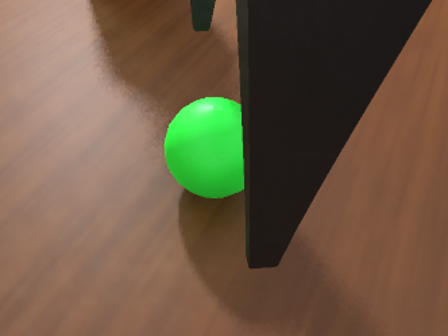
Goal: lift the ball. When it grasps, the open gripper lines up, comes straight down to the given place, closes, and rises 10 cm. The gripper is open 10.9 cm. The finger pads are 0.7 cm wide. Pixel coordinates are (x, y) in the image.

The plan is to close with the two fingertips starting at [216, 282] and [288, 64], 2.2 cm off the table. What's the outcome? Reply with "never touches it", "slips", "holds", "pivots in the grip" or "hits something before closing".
slips
